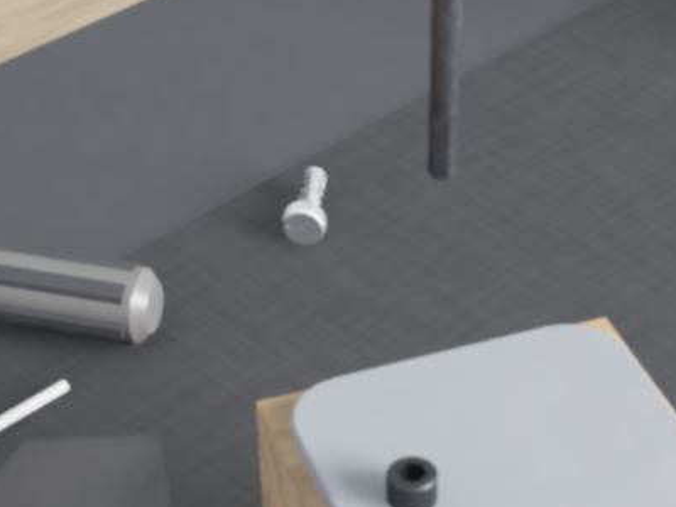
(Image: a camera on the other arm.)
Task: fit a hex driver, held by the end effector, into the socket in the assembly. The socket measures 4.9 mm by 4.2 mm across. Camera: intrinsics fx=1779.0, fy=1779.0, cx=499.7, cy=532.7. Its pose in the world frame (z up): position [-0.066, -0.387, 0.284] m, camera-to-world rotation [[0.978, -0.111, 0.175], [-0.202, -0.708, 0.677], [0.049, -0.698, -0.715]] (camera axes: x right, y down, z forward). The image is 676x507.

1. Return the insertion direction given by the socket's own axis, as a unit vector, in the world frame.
[0.00, 0.00, -1.00]

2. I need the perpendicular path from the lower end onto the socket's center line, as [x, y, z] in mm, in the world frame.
[-3.3, 0.8, 0.0]

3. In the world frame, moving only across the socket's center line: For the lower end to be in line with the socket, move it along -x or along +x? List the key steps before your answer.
Move right ≈ -3.4 mm, along [0.98, -0.19, 0.00]
Move to the far side ≈ 0.2 mm, along [0.19, 0.98, 0.00]
x: -3.4 × 0.98 + 0.2 × 0.19 = -3.3 mm
Answer: -x

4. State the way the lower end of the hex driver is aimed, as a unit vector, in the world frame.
[0.01, 0.00, -1.00]

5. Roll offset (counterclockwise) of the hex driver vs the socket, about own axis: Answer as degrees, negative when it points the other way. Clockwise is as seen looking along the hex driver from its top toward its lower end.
2
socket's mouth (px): [412, 472]
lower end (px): [442, 174]
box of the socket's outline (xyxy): [397, 462, 426, 481]
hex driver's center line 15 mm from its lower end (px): [444, 78]
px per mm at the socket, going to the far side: 4.3
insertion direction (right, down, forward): [-0.05, 0.70, 0.71]
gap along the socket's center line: 57.1 mm
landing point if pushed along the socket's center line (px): [433, 473]
